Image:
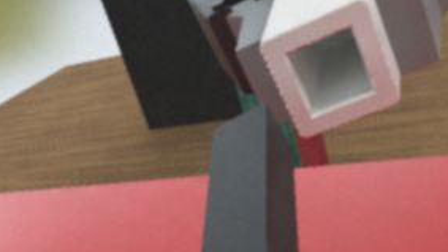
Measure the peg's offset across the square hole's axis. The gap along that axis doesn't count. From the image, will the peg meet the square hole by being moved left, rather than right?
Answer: No
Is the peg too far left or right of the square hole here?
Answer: left
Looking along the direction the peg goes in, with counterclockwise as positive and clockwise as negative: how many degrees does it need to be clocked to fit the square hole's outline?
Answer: -3°
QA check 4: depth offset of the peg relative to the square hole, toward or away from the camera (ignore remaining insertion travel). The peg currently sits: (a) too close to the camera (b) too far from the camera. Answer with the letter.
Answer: b
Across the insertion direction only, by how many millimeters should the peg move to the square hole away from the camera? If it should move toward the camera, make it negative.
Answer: -14 mm
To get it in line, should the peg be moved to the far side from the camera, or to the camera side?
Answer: To the camera side, 14 mm.
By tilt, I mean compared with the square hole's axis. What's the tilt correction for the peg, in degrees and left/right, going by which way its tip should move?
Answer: 7° right
